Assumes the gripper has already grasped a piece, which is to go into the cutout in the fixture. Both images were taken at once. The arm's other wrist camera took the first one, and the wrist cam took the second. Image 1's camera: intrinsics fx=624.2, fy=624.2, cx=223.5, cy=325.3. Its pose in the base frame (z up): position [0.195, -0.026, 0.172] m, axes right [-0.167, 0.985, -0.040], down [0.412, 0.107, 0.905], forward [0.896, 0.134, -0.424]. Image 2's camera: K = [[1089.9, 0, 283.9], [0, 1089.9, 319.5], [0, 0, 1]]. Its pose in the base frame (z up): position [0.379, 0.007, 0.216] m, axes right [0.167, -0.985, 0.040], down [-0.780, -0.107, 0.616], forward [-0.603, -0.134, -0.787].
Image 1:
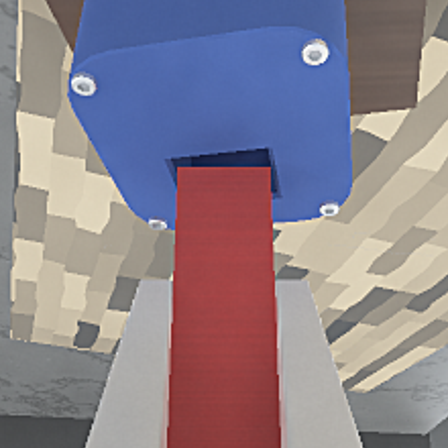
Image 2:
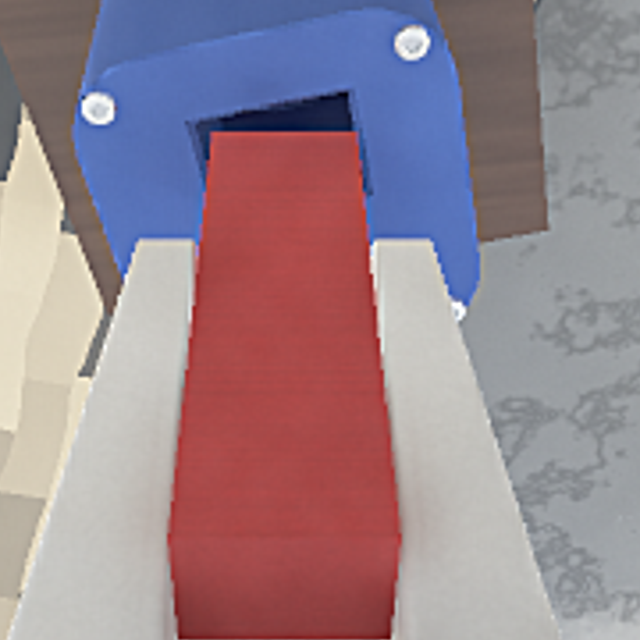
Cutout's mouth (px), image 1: [225, 179]
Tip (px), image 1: [224, 187]
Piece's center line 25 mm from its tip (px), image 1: [224, 288]
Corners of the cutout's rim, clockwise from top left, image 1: [169, 161], [267, 151], [277, 196], [188, 204]
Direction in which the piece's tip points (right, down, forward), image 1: [0.00, -0.91, 0.42]
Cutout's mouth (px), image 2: [282, 159]
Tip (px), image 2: [284, 176]
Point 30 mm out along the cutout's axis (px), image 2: [292, 288]
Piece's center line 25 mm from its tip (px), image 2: [284, 283]
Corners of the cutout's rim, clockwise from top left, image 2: [194, 126], [347, 94], [366, 191], [221, 219]
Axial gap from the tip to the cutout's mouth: 2.9 mm
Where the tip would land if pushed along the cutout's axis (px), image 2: [283, 165]
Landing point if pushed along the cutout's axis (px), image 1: [224, 176]
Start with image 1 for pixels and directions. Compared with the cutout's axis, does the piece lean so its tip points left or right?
Left
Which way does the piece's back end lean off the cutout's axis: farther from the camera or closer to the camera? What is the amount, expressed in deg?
0 deg
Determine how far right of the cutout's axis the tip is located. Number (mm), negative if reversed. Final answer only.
-0.2
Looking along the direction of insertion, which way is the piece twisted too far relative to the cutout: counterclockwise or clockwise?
clockwise
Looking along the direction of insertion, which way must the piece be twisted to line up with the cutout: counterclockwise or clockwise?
counterclockwise
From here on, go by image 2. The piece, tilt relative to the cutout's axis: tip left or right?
Right
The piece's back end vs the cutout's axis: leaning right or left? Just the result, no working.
Left
